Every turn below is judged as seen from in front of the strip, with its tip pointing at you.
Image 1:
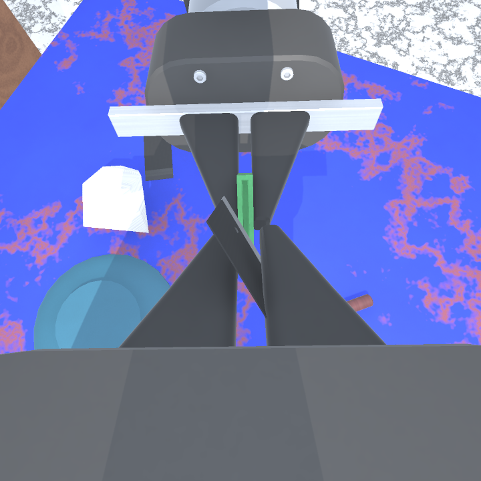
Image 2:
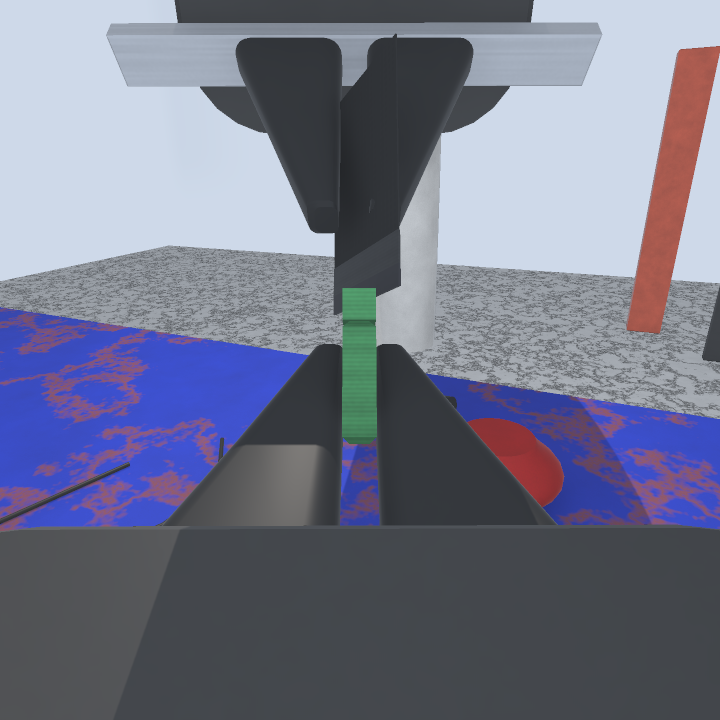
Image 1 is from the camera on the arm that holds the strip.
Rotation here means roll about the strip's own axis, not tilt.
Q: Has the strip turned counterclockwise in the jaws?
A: no
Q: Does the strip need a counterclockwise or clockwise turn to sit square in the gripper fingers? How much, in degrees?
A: counterclockwise, 29°
